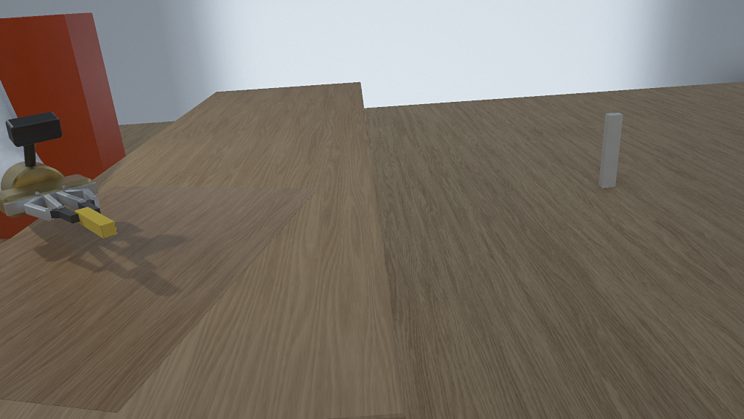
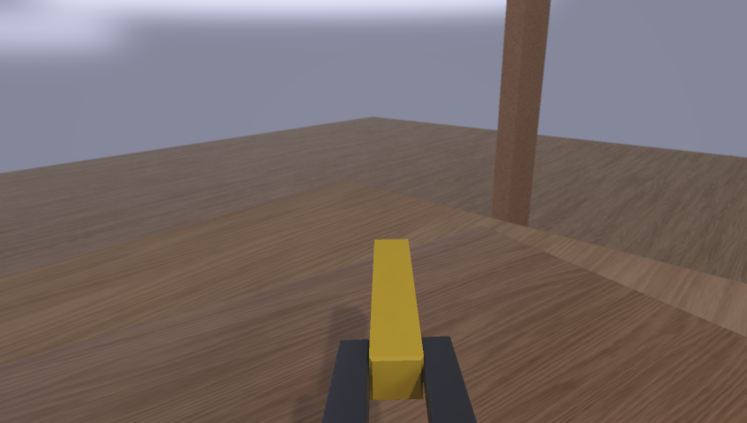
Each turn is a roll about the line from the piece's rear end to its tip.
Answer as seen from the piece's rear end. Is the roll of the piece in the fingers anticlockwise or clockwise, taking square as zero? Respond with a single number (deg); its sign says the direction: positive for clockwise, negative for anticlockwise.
1
